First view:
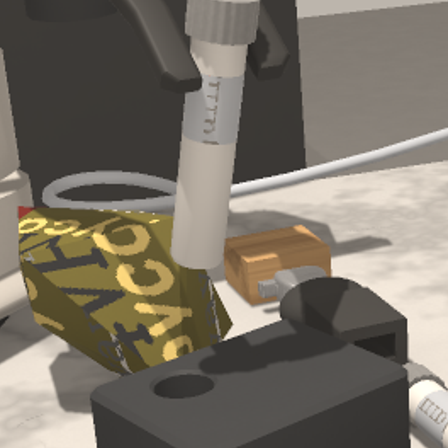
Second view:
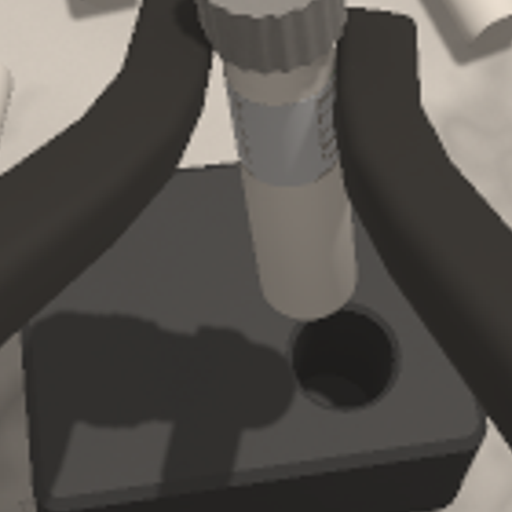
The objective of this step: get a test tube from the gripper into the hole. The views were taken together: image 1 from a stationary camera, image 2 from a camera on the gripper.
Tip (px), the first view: (196, 259)
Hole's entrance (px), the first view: (183, 383)
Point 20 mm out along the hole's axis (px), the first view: (173, 291)
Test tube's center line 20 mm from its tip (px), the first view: (206, 163)
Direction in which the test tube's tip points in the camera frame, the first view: [-0.14, 0.87, 0.47]
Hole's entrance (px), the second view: (343, 355)
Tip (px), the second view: (309, 281)
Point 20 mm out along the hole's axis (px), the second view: (360, 289)
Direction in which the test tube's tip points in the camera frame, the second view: [0.06, 0.67, 0.74]
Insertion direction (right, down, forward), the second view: [-0.09, 0.56, 0.82]
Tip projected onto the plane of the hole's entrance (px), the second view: (293, 365)
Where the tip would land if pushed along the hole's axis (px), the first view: (207, 373)

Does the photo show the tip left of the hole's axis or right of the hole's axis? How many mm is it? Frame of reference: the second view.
Left, 5.6 mm

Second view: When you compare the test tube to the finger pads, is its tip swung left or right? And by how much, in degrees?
Right, 9.0°

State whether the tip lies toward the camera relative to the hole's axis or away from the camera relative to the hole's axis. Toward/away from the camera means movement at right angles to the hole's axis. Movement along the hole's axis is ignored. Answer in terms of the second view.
Toward

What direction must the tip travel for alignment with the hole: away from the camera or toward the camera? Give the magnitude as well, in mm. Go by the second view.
Away, 2.5 mm

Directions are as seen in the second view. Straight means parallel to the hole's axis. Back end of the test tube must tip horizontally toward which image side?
Right

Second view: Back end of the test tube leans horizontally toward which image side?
Left

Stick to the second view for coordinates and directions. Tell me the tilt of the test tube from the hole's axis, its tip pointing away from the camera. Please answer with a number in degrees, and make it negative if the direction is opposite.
-6.1

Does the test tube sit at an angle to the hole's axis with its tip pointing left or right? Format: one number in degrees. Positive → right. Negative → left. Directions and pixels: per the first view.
-10.8
